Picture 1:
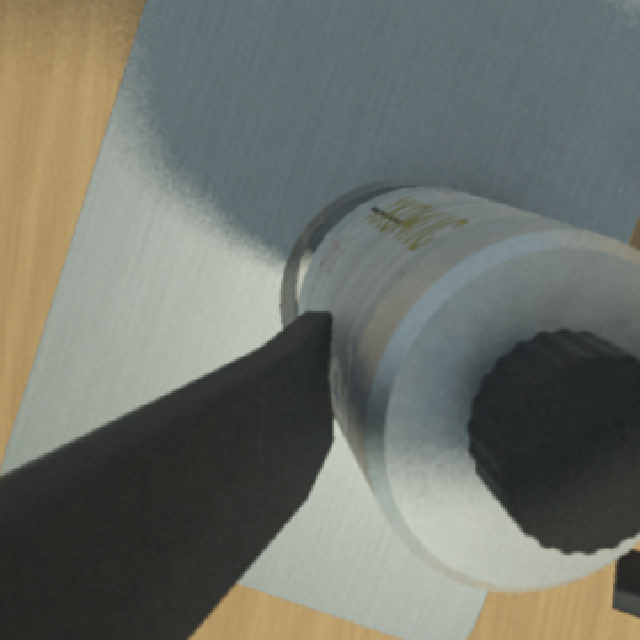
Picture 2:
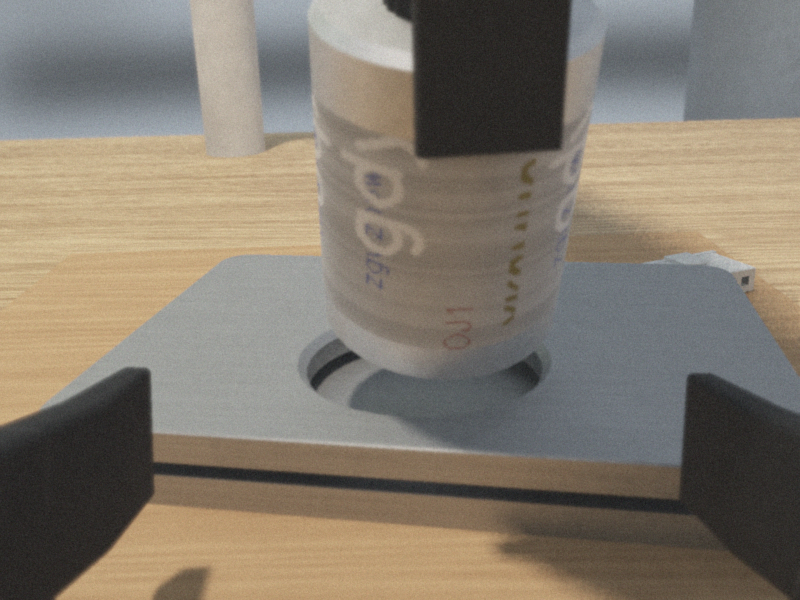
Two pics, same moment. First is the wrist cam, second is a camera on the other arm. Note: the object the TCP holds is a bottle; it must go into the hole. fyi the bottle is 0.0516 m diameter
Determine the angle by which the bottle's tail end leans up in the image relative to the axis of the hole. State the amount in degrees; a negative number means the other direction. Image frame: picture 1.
-1
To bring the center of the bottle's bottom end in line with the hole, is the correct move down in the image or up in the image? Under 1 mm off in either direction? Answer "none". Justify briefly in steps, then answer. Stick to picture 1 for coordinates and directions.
Leading end at [420, 307], hole at [410, 307]
Gap along the axis ≈ 13.9 mm
Pushed straight in, it lands at [424, 294]
Its miss has a component of 13.1 px up in the image
Scale that way ≈ 4.31 px/mm
Offset = 13.1 / 4.31 = 3.0 mm
So: Down
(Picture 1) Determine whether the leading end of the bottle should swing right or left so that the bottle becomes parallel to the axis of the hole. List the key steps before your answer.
Leading end at [420, 307]
50 mm back along its center line: [507, 380]
If it were straight, that would be at [398, 380]
The difference has a component of 108.3 px right
At about 6.53 px/mm, that's 108.3 / 6.53 = 16.6 mm
Its tail end leans asin(16.6 / 50) = 19° that way, so its leading end points left
So: Right
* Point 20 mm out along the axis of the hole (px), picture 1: [402, 329]
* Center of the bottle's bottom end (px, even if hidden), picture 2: [438, 304]
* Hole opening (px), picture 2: [423, 356]
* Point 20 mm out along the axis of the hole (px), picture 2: [421, 275]
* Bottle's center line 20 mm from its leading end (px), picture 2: [443, 231]
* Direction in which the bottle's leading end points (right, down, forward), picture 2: [-0.01, 0.77, 0.64]
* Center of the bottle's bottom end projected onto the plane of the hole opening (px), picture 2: [439, 360]
